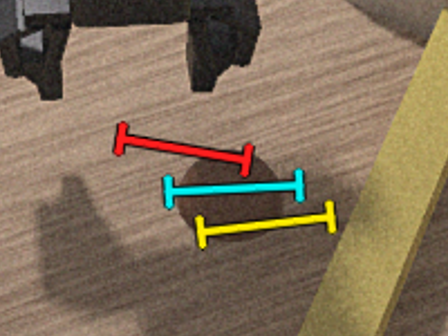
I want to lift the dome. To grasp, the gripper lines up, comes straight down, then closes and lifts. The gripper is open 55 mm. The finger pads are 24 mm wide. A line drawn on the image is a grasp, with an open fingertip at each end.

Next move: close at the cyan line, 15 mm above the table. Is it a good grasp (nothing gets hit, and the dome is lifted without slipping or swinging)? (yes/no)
no
